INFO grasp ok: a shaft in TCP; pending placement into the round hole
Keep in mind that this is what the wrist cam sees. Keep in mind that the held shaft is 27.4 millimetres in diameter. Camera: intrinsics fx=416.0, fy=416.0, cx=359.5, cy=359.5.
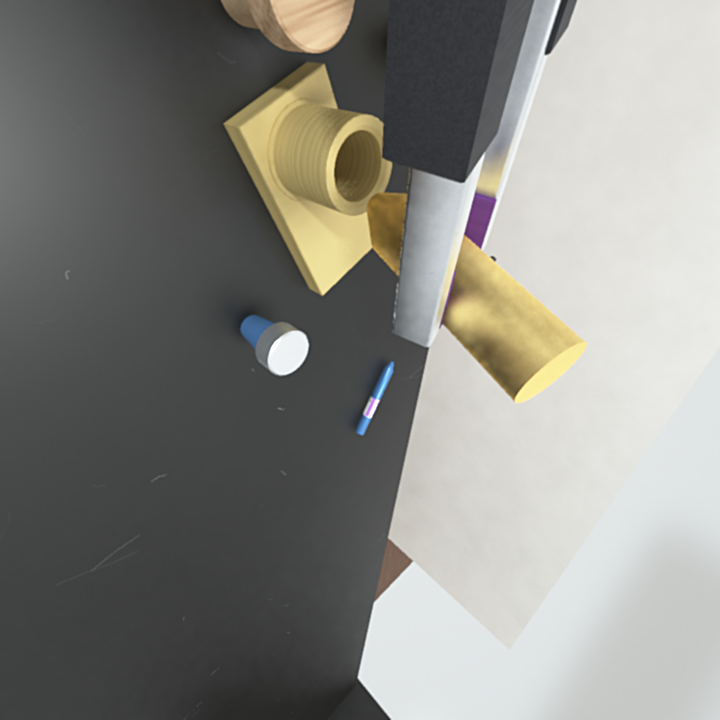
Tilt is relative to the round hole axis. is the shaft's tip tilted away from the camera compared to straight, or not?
yes

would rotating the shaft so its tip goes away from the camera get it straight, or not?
no

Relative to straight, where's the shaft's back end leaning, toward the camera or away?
It's leaning toward the camera.

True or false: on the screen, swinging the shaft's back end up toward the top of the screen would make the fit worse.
False

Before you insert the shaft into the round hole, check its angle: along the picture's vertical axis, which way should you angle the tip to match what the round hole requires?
Down

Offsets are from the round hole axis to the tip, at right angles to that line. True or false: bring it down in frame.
False
